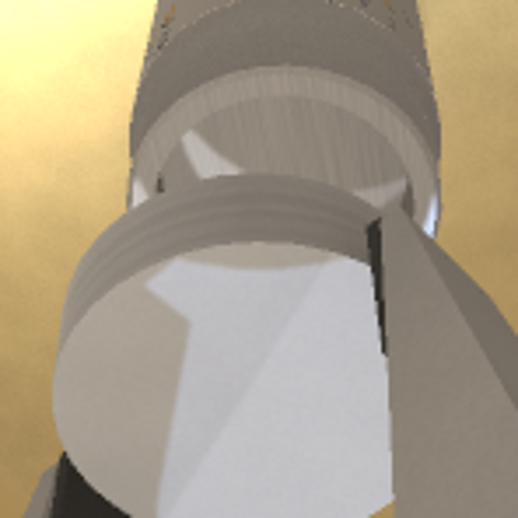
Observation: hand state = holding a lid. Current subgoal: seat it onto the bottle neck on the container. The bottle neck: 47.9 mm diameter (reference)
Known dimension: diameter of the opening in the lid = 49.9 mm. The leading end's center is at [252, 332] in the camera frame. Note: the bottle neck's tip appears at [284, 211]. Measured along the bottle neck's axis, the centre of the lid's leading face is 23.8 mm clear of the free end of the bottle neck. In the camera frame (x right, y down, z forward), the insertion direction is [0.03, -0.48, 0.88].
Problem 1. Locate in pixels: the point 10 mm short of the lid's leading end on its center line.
[254, 380]

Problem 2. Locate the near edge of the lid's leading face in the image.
[256, 172]

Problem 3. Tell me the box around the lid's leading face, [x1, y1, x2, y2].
[63, 172, 440, 468]

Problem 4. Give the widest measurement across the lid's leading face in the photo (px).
377

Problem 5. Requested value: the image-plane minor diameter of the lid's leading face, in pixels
295

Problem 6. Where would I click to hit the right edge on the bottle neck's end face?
[435, 215]

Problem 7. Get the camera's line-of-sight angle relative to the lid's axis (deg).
39

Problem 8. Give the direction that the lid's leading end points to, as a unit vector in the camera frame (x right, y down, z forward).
[-0.03, -0.50, 0.86]

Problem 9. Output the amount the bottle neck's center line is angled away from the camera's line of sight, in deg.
32

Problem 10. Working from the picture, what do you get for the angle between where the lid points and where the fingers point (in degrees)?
4

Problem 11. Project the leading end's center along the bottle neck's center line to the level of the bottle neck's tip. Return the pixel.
[256, 239]

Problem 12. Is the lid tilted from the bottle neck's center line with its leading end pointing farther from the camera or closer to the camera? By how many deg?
2° closer

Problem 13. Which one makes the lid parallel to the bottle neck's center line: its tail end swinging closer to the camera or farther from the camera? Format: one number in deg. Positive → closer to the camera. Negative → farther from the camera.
2

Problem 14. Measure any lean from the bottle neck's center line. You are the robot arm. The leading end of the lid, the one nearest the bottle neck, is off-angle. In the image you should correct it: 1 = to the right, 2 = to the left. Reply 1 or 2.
1

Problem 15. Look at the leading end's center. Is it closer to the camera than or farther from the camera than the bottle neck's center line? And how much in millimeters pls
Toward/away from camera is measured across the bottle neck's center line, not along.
5.1 mm farther

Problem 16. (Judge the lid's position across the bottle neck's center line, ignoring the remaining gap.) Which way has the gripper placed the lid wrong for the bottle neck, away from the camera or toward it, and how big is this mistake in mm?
Away from the camera, 5.1 mm.

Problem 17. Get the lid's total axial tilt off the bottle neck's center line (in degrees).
4
